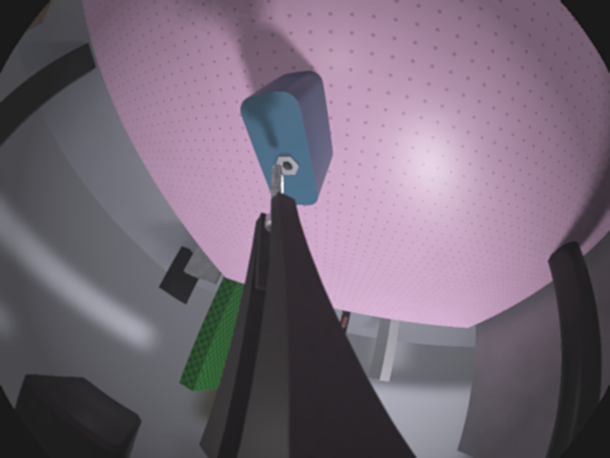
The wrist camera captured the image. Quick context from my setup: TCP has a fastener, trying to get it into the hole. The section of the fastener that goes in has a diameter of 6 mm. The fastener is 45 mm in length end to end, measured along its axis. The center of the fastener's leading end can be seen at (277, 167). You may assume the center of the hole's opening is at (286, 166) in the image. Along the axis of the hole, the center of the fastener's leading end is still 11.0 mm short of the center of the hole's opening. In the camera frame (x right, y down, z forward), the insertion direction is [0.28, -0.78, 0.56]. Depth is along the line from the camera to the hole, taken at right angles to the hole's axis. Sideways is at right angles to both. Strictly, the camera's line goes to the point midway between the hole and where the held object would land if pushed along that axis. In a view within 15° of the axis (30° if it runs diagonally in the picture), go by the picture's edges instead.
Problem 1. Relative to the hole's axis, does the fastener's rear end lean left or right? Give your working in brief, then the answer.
Tip at (277, 167)
20 mm back along its center line: (276, 189)
If it were straight, that would be at (263, 190)
The difference has a component of 10.9 px right
At about 1.94 px/mm, that's 10.9 / 1.94 = 5.6 mm
Its rear end leans asin(5.6 / 20) = 16° that way, so its tip points left
Final answer: right
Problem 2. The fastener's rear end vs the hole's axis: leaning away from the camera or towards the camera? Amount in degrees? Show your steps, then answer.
Tip at (277, 167)
20 mm back along its center line: (276, 189)
If it were straight, that would be at (263, 190)
The difference has a component of 5.8 px towards the camera
At about 1.26 px/mm, that's 5.8 / 1.26 = 4.6 mm
Its rear end leans asin(4.6 / 20) = 13° that way, so its tip points away from the camera
Final answer: towards, 13°
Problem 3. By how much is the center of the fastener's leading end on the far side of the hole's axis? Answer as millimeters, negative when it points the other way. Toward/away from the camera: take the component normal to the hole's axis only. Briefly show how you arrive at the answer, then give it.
Tip at (277, 167), hole at (286, 166)
Gap along the axis ≈ 11.0 mm
Pushed straight in, it lands at (283, 157)
Its miss has a component of 5.8 px towards the camera
Scale that way ≈ 1.2 px/mm
Offset = 5.8 / 1.2 = 4.8 mm
Final answer: -4.8
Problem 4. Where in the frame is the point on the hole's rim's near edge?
(289, 162)
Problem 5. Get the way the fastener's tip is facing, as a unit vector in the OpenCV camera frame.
[-0.09, -0.76, 0.64]
